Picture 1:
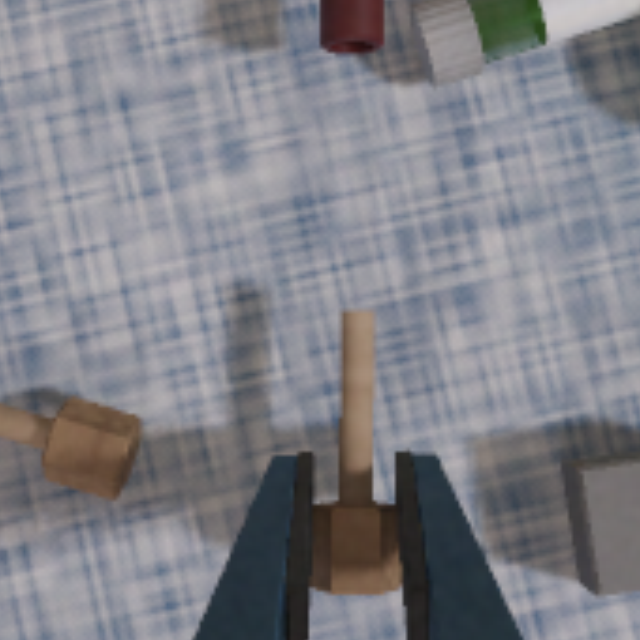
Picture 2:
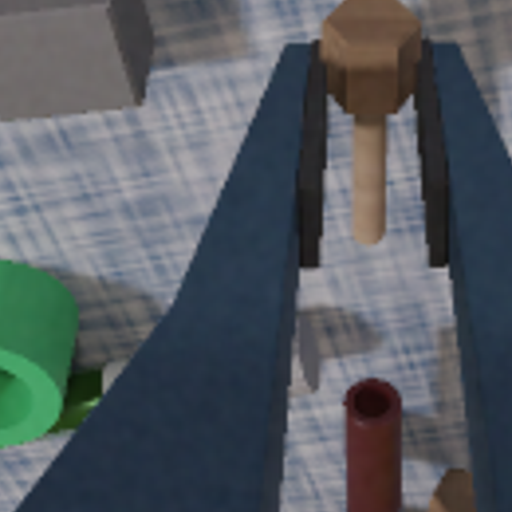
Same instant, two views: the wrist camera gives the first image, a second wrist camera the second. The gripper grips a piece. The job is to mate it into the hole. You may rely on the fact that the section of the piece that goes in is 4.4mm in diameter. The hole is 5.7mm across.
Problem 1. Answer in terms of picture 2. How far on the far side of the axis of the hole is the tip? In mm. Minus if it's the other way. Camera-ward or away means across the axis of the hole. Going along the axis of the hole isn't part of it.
0.5

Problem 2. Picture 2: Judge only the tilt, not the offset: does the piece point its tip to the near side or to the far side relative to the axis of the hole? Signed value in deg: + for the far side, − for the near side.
-1

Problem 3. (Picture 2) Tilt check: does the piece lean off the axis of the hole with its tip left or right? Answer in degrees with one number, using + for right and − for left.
-1

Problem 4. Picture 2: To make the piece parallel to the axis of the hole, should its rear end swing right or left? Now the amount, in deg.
Left, 1 degree
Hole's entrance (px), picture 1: (352, 47)
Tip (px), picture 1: (357, 311)
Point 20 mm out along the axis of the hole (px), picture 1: (354, 197)
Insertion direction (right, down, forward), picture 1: [-0.01, -1.00, 0.08]
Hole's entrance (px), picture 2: (372, 401)
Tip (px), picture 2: (368, 232)
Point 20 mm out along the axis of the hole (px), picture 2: (371, 309)
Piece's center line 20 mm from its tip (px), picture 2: (370, 119)
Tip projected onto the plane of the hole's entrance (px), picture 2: (371, 398)
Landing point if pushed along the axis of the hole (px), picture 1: (353, 48)

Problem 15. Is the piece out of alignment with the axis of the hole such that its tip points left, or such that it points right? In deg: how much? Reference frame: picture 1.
Right, 1 degree

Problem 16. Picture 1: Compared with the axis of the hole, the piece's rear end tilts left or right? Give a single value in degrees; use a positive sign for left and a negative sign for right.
1
